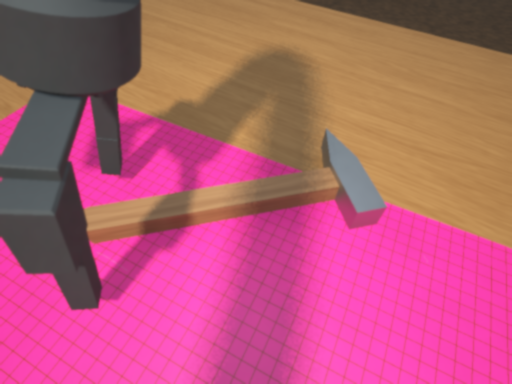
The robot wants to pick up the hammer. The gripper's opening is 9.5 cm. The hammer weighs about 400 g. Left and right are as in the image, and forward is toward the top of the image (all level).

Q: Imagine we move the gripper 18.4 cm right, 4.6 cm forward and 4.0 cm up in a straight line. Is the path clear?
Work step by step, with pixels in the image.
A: Path of the gripper's tip: [101, 224] to [358, 142]
Height above the table: 2.0 cm to 6.1 cm
Nothing is in the way.
Answer: Yes.
